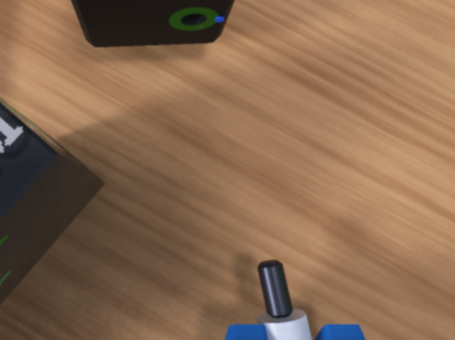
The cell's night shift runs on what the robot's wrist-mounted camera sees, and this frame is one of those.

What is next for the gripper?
Tilt the held plug's back end 6.9 deg left, pivoting on its tip. Move the held plug 1.16 cm left and 1.23 cm closer to the camera. Then guide it straight in.
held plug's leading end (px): (268, 261)
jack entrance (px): (193, 19)
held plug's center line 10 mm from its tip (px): (279, 310)
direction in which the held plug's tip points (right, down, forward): [-0.17, -0.96, 0.22]
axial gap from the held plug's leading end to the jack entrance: 5.30 cm
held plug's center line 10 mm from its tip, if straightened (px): (274, 311)
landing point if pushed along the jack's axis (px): (245, 35)
